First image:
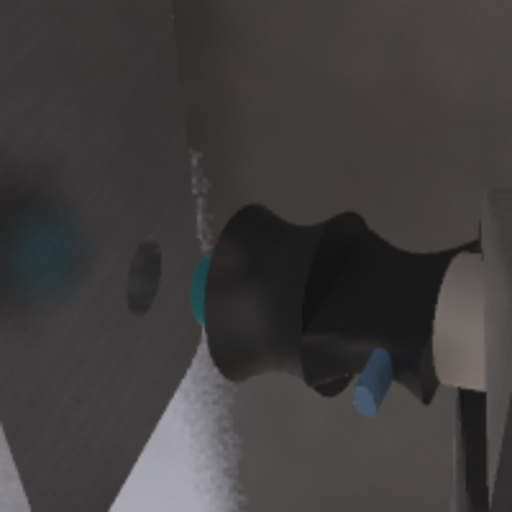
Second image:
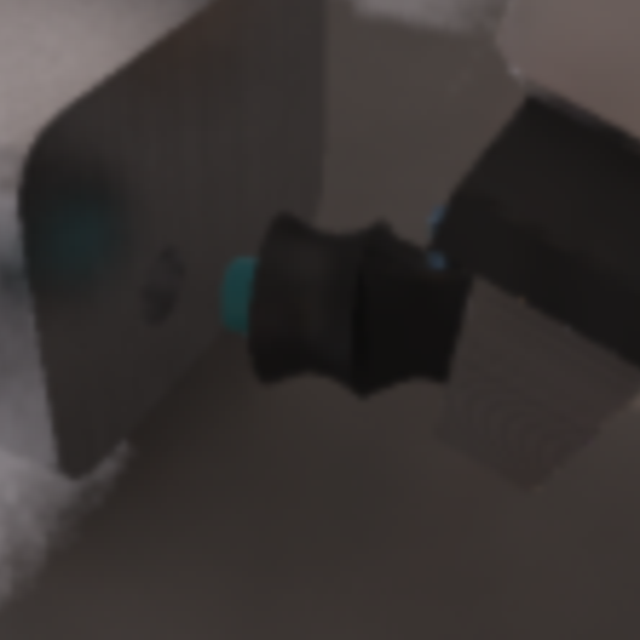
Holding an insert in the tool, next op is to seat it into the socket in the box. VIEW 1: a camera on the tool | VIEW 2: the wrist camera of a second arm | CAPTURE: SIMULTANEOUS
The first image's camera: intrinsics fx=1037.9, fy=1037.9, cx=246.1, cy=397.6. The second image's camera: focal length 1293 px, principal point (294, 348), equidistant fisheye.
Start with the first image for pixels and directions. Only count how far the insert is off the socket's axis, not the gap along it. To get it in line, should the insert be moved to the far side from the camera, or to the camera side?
To the far side from the camera, 1.8 mm.

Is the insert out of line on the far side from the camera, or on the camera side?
On the camera side, 1.8 mm.

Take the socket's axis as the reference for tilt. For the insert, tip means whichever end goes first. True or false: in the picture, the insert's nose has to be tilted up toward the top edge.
True

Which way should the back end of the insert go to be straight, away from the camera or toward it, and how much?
Away from the camera, 10.6 degrees.

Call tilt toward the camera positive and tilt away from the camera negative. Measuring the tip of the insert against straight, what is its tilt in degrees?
-10.6°

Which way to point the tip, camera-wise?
Toward the camera.
